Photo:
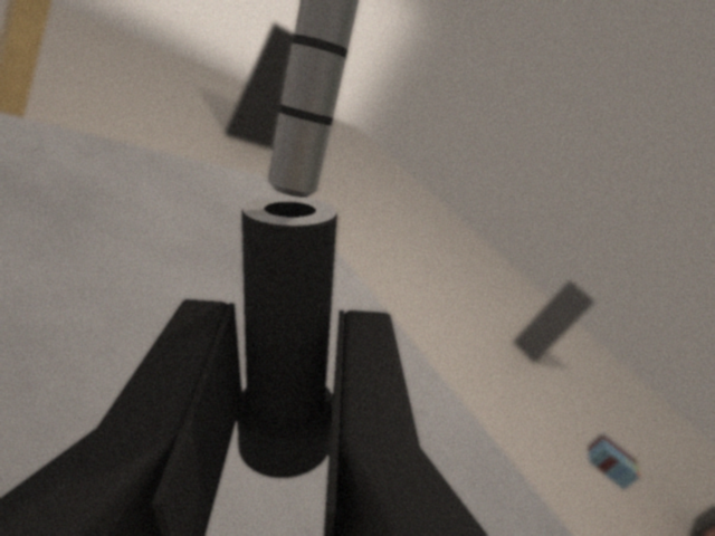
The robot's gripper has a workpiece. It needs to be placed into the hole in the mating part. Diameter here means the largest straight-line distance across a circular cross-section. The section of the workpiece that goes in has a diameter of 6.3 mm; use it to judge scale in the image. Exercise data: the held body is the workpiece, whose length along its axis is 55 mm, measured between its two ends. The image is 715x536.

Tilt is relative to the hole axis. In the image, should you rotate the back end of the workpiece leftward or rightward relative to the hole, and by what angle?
Leftward, 10°
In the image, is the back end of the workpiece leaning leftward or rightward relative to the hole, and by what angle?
Rightward, 10°
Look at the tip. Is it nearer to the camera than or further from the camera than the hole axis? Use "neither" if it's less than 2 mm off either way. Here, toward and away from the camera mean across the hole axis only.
neither
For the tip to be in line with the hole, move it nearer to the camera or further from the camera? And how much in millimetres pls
0.0 mm
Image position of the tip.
(291, 192)
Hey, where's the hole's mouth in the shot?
(290, 209)
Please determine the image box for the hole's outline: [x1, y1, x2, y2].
[263, 201, 316, 218]
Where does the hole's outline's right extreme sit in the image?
(316, 210)
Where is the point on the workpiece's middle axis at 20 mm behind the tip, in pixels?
(326, 18)
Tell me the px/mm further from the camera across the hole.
2.5
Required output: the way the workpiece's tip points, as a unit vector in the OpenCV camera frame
[-0.24, 0.92, 0.32]
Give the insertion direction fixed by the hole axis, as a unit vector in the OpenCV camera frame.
[-0.08, 0.90, 0.42]
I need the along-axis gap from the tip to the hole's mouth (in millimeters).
2.3 mm
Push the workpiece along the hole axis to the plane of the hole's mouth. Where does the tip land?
(290, 209)
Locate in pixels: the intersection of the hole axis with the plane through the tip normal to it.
(290, 192)
